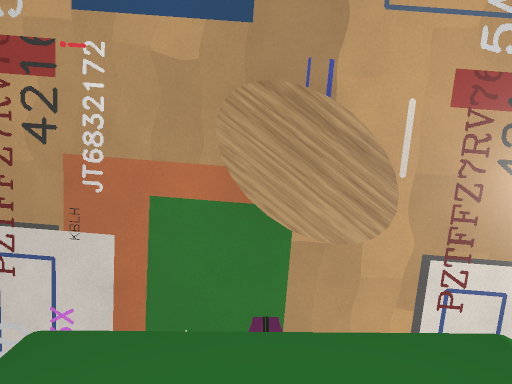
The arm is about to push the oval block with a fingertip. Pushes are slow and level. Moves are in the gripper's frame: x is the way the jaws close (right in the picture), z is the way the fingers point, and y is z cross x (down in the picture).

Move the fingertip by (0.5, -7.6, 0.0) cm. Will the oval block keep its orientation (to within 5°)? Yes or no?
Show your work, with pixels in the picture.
The push goes from (265, 326) to (279, 120).
In the picture, it goes mostly up.
The center of mass is at (305, 163).
The push's line passes left of the center of mass.
Pushing up, left of the center of mass, turns it clockwise.
Answer: No
